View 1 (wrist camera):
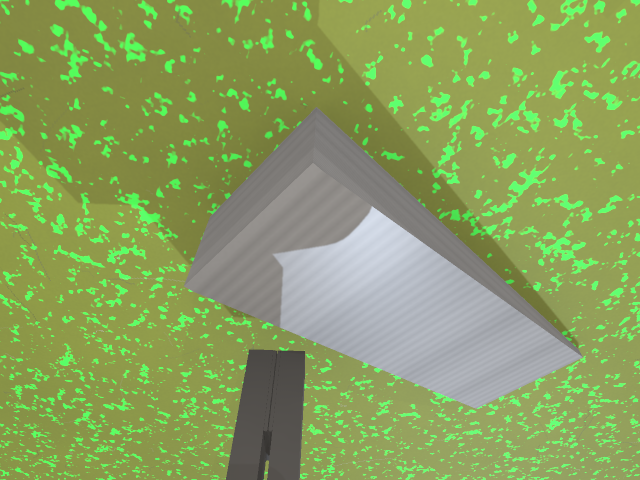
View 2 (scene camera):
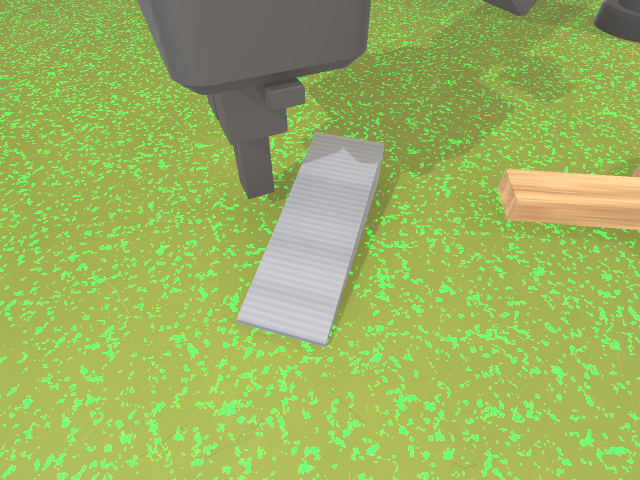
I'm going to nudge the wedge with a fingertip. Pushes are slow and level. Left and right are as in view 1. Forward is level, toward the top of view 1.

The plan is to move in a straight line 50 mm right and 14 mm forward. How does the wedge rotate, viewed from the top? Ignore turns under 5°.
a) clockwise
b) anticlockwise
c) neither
b

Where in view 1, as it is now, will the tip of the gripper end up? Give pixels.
[468, 335]

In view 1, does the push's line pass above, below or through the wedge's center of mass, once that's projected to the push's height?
Below it

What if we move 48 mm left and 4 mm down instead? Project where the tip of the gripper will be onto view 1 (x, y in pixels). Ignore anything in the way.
[112, 351]
